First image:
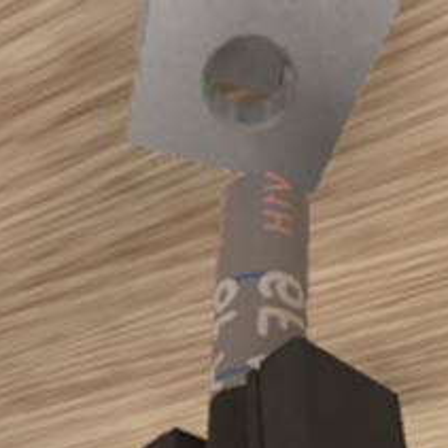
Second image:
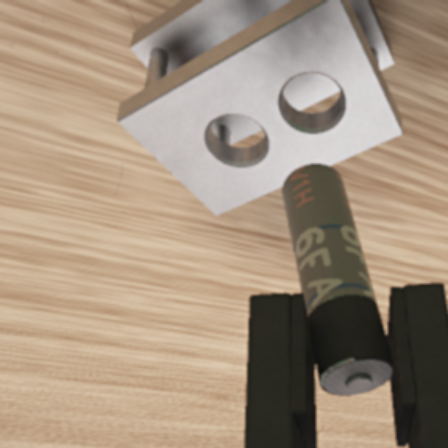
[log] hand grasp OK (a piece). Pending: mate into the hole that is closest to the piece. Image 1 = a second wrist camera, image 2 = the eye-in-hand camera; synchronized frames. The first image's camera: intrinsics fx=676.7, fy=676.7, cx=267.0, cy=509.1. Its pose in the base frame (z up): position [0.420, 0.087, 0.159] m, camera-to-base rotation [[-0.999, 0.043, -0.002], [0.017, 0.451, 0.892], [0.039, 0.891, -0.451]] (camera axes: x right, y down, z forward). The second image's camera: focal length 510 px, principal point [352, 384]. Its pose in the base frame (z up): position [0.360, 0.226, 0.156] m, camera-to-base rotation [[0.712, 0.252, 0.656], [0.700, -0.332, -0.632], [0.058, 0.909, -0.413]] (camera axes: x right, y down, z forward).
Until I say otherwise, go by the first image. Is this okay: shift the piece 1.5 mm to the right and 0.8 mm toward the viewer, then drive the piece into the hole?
No. That move goes the wrong way. Tilt the piece's back end 4° to the right and 8° toward the viewer, pivoting on its tip. Move the piece 1.5 mm to the left and 0.8 mm toward the viewer. Then slide it straight in.
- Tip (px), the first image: [264, 204]
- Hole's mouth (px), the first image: [249, 86]
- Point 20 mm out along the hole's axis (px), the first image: [253, 159]
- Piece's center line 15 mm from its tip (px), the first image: [262, 283]
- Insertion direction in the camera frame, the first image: [-0.04, -0.89, 0.45]
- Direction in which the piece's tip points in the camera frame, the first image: [0.02, -0.95, 0.32]
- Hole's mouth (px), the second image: [312, 104]
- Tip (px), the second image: [312, 188]
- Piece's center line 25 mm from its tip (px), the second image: [333, 273]
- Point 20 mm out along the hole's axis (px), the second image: [314, 162]
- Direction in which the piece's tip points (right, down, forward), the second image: [-0.20, -0.87, 0.45]
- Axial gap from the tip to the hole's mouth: 30.1 mm
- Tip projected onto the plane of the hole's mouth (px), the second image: [309, 99]
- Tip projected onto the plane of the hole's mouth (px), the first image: [258, 89]
